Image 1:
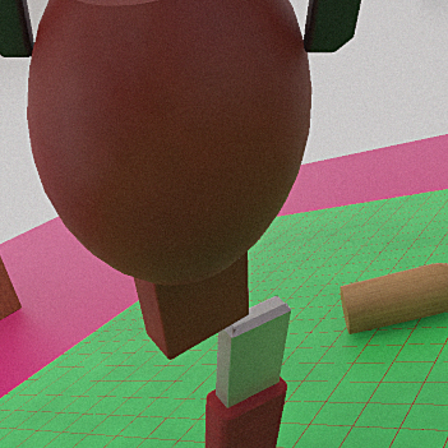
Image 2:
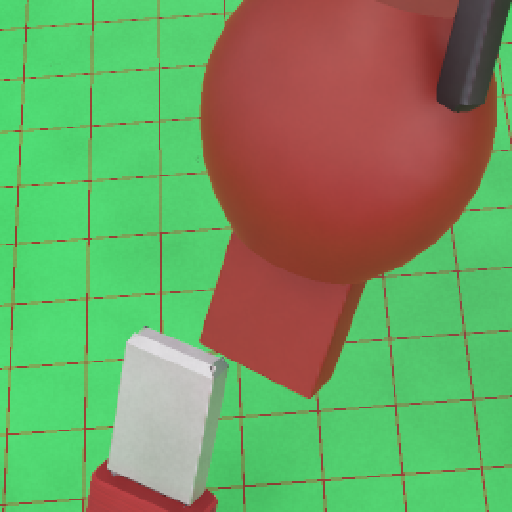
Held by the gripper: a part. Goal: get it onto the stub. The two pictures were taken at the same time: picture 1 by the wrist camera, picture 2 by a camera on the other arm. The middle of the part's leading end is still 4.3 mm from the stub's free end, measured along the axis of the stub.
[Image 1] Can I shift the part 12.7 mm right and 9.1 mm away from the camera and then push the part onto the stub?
Not yet. Tilt the part's rear end 5° right and 4° away from the camera, pivoting on its leading end. Then make that move, and push it straight on.
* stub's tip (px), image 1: [255, 311]
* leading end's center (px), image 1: [197, 324]
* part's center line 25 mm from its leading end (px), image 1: [186, 232]
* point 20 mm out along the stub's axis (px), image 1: [263, 239]
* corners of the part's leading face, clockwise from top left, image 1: [145, 333], [224, 288], [250, 314], [169, 361]
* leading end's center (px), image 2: [265, 359]
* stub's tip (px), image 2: [179, 346]
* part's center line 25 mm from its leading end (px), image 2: [308, 230]
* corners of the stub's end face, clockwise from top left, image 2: [131, 334], [145, 323], [226, 357], [213, 369]
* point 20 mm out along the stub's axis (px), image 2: [197, 240]
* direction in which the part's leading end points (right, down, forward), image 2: [-0.29, 0.81, 0.51]
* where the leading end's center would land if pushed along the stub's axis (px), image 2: [261, 381]
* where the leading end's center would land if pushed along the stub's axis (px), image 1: [197, 337]
